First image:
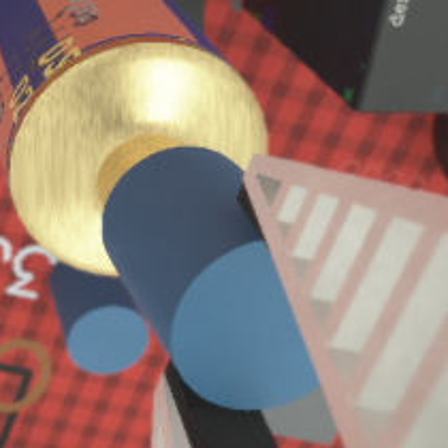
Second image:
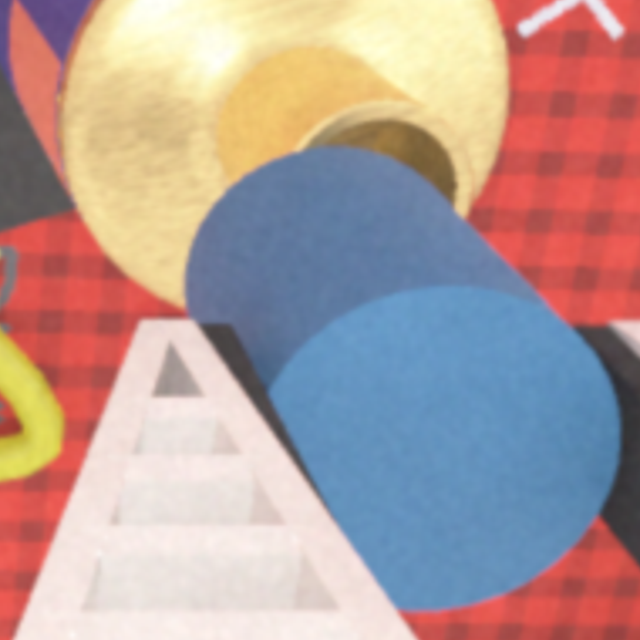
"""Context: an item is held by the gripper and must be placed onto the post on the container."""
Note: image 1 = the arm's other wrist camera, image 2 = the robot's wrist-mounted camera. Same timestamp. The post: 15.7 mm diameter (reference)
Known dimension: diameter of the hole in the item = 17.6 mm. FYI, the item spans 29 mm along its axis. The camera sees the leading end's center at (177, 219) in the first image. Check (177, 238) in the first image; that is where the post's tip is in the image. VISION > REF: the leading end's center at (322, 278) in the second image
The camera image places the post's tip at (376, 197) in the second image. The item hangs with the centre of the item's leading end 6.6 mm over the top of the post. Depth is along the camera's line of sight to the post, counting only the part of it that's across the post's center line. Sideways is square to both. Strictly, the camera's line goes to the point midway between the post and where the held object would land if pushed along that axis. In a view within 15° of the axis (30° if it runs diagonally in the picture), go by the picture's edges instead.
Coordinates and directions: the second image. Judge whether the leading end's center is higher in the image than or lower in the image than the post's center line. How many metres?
Lower, 0.0041 m
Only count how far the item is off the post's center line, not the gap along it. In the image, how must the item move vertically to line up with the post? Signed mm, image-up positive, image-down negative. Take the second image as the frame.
+4.1 mm
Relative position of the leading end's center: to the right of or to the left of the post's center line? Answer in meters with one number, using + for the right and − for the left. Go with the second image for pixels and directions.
-0.0060
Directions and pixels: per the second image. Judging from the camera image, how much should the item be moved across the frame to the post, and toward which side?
6.0 mm toward the right
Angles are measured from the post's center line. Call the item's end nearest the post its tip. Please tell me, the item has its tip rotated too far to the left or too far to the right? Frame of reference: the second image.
Too far to the right.
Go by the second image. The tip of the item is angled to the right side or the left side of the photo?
It is angled to the right side.
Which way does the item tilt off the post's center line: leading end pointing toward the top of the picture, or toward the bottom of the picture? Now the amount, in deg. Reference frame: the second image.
Down, 1°
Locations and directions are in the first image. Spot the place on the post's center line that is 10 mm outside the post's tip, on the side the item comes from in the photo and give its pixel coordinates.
(198, 276)
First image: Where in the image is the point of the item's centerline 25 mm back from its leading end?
(250, 307)
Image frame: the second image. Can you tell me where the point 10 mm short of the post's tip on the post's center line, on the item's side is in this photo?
(424, 241)
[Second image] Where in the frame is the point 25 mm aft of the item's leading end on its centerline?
(413, 422)
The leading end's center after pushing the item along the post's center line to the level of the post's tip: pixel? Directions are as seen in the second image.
(295, 247)
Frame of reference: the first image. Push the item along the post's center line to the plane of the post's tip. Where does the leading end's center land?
(164, 196)
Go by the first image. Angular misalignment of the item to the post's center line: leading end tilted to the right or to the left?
Left
